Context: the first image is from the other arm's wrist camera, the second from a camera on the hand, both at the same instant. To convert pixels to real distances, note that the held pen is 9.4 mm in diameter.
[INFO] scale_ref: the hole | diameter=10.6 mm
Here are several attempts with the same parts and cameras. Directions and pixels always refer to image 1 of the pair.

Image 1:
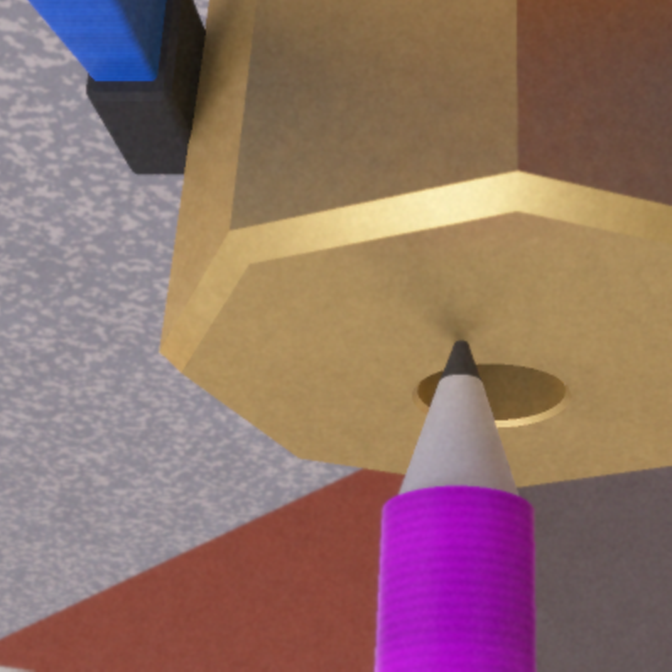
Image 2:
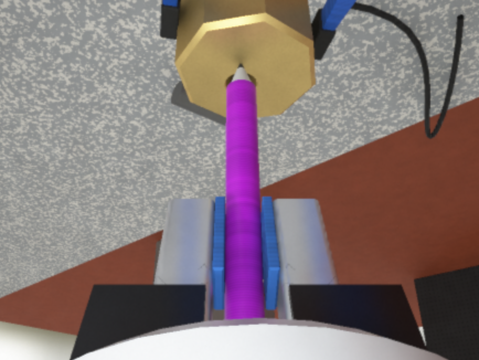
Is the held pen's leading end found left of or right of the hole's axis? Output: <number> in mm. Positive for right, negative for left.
-2.1
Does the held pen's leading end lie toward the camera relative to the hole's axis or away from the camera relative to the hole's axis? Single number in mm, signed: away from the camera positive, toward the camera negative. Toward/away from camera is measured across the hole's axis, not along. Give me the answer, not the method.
-9.2
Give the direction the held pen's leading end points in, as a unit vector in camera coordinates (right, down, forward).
[0.00, -0.81, 0.58]

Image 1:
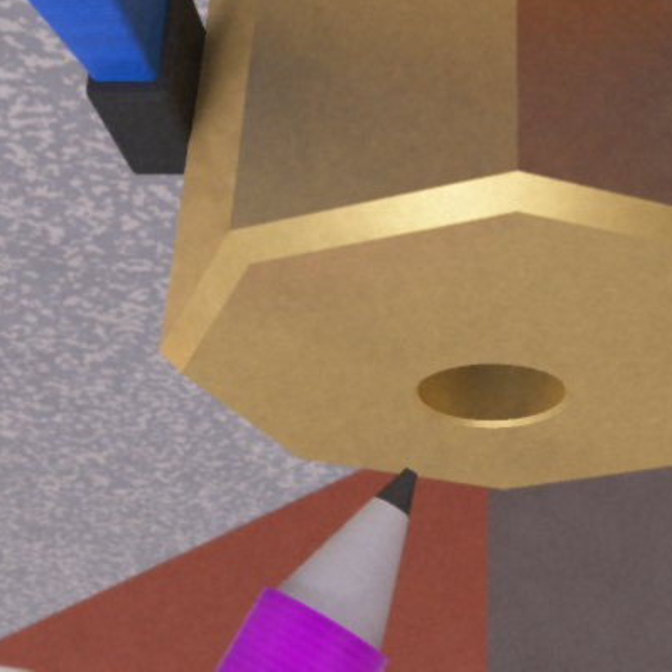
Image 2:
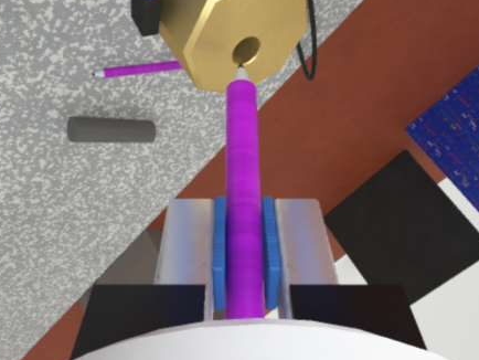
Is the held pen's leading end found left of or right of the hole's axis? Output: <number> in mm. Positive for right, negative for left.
-5.5
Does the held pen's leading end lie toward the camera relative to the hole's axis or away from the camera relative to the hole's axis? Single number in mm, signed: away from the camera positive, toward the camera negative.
-0.2
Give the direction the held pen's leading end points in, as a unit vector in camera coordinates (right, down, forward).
[0.47, -0.77, 0.44]

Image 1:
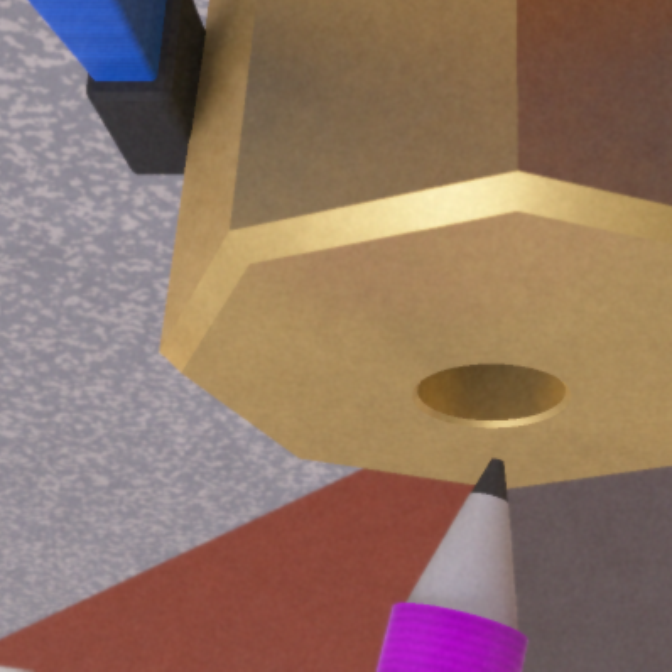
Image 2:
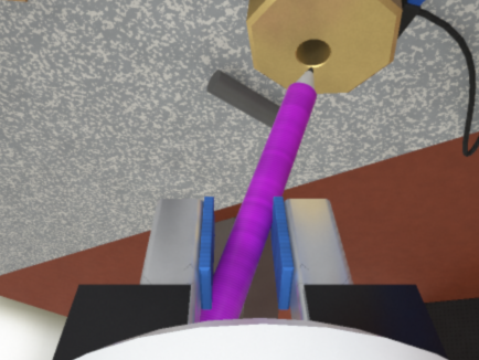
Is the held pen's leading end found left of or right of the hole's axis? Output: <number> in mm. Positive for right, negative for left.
0.4
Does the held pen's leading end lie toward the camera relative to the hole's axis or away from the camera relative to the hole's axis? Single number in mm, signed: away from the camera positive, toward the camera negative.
2.4
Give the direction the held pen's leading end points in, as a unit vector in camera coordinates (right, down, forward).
[0.22, -0.84, 0.50]

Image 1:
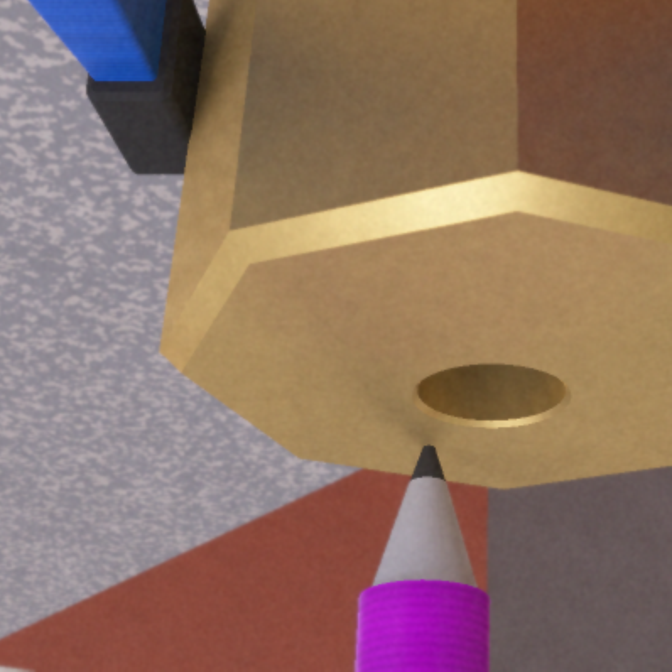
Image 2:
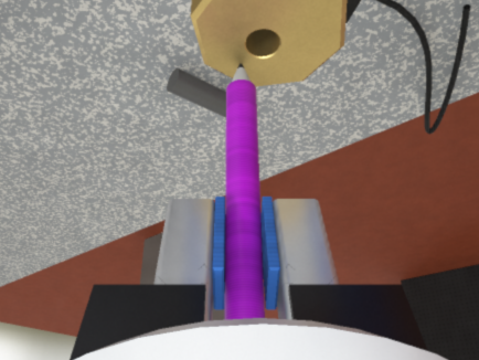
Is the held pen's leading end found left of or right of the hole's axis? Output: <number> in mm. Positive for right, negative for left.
-4.6
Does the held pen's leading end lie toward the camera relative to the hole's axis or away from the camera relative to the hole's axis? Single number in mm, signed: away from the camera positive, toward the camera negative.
9.4
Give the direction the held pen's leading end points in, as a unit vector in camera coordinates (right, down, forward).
[0.00, -0.81, 0.58]
